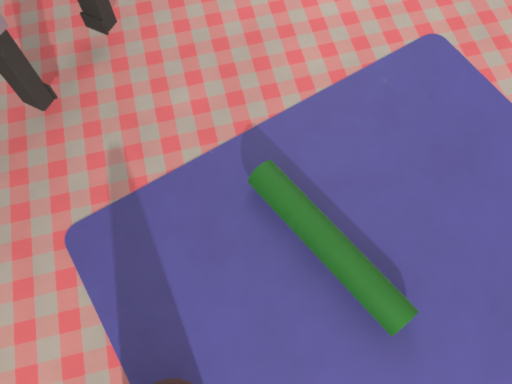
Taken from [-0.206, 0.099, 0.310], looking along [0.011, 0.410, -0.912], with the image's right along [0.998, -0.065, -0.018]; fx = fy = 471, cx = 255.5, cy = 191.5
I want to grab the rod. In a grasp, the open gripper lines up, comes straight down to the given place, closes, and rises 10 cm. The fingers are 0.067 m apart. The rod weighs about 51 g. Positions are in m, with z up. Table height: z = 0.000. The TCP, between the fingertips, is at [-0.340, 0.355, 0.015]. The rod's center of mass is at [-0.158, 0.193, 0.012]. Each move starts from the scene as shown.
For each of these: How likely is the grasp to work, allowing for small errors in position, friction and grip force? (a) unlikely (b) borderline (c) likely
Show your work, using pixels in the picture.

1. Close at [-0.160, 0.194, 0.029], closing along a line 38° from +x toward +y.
Open fingertips: [288, 267] and [364, 200]
Their height above the table: 0.029 m
Way in: clear.
Between the pads: nothing. They close 0.006 m short of it.
Answer: a

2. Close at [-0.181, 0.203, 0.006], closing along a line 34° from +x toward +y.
Open fingertips: [251, 262] and [328, 205]
Their height above the table: 0.006 m
Way in: clear.
The fingers overlap it by 0.017 m from their tips.
Width at the pads: 0.025 m
Once gripped, the pads press on it head-on.
Weight: about 51 g
Center of mass: [327, 242], 0.021 m horizontally from the middle of where it's gripped
The pads can hold that.
Answer: c

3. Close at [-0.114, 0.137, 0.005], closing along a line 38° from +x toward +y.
Open fingertips: [371, 364] and [442, 291]
Their height above the table: 0.005 m
Way in: clear.
The fingers overlap it by 0.018 m from their tips.
Width at the pads: 0.022 m
Once gripped, the pads press on it head-on.
Weight: about 51 g
Center of mass: [327, 242], 0.066 m horizontally from the middle of where it's gripped
The pads can hold that.
Answer: c
